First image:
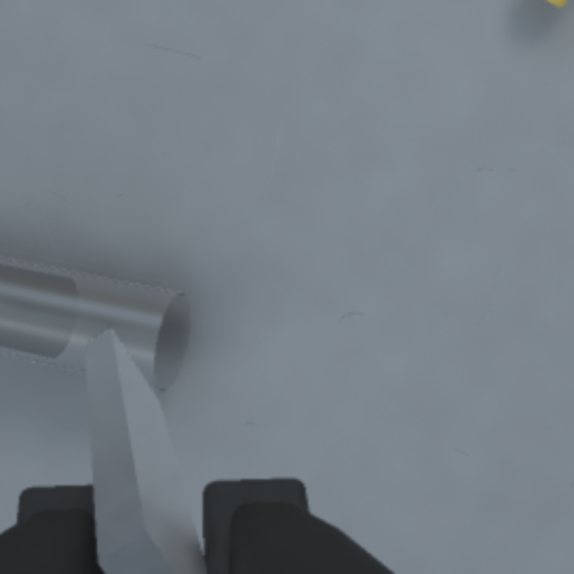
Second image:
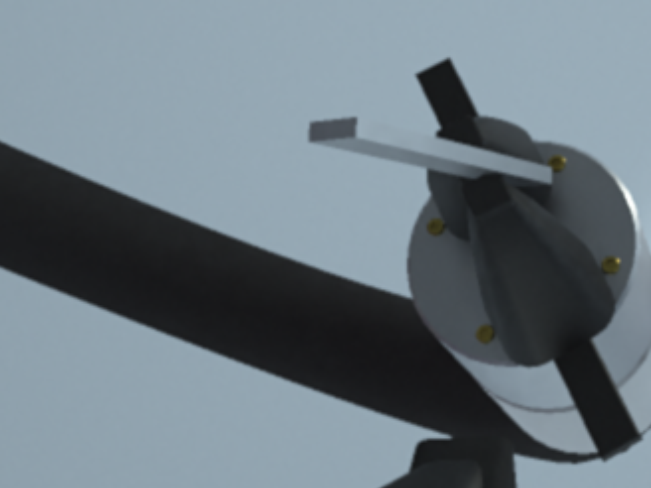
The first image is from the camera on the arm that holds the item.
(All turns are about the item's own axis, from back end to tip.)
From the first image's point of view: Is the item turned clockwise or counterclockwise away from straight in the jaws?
counterclockwise
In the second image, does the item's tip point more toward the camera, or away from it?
toward
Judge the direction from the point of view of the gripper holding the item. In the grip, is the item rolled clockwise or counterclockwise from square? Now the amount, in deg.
counterclockwise, 32 deg
